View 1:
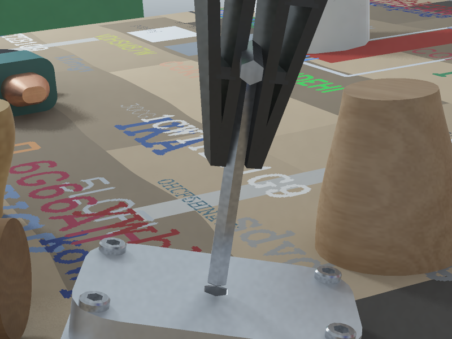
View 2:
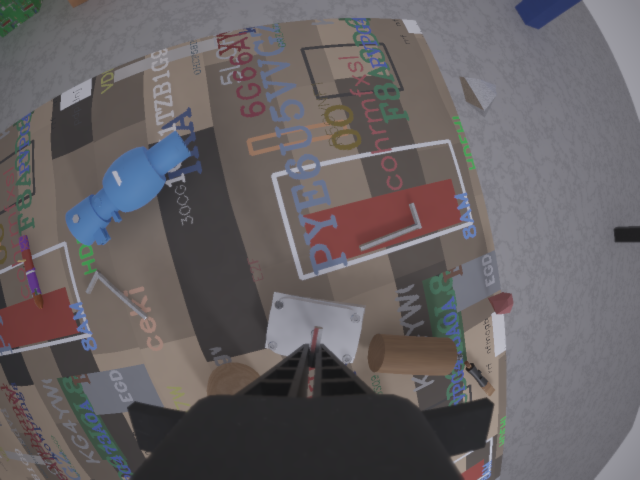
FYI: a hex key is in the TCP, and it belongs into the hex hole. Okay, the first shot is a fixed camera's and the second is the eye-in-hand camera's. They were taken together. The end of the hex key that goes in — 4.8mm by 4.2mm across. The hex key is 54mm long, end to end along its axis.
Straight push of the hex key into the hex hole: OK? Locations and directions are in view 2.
Yes. It's lined up and straight, so guide it straight in.
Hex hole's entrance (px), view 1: (216, 290)
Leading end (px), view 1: (216, 282)
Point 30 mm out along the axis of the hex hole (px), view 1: (234, 163)
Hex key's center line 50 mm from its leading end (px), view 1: (249, 63)
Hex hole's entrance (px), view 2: (314, 333)
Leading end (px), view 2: (314, 333)
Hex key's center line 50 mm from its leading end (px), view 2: (312, 360)
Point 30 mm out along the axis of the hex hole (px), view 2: (313, 347)
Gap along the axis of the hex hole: 2 mm
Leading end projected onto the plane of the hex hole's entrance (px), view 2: (314, 333)
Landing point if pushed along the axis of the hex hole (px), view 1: (215, 290)

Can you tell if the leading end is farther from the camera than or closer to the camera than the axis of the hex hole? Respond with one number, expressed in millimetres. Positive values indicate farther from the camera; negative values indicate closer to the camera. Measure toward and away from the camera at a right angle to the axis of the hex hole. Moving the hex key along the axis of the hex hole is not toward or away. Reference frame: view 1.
0
